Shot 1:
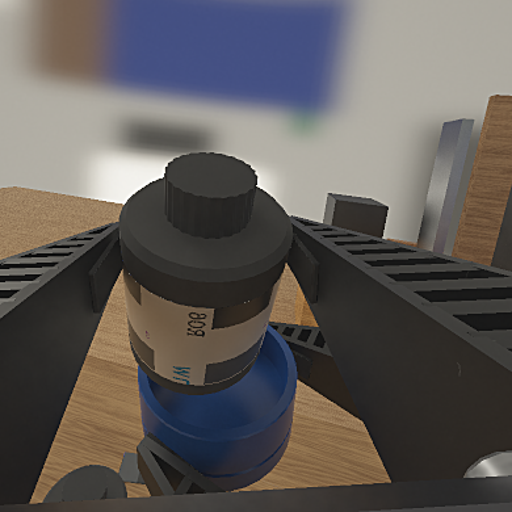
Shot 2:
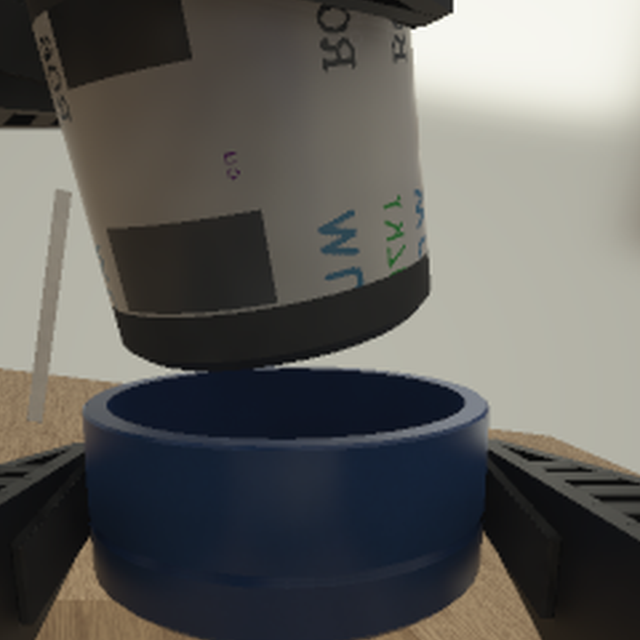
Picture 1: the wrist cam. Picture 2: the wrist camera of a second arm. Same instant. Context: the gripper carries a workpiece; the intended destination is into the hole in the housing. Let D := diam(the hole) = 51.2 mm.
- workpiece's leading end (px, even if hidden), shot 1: (196, 328)
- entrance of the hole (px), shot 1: (217, 358)
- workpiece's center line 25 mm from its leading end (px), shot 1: (200, 281)
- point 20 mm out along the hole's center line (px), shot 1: (217, 313)
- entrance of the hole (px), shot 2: (286, 394)
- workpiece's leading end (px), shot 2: (276, 317)
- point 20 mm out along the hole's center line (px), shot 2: (285, 255)
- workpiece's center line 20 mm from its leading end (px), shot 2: (253, 185)
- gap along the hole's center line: 10.7 mm
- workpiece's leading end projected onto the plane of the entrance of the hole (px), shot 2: (277, 384)
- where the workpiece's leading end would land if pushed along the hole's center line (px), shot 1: (196, 351)

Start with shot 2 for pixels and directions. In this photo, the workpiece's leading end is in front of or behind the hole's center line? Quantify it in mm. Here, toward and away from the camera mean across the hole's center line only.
8.3 mm behind

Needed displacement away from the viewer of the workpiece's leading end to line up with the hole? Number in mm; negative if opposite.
-8.3

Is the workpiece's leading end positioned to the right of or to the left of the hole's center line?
left

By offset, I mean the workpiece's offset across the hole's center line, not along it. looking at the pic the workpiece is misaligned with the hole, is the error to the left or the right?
to the left

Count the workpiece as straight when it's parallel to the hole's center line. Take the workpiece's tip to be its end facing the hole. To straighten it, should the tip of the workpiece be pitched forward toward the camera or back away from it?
The tip should be pitched forward toward the camera.

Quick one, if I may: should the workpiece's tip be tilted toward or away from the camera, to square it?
Toward

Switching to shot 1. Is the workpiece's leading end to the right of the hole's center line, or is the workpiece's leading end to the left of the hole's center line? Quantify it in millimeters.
7.7 mm left

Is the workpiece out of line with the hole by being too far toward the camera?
No

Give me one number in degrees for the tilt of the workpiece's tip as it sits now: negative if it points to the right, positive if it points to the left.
+5°

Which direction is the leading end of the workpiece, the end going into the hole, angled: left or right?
left
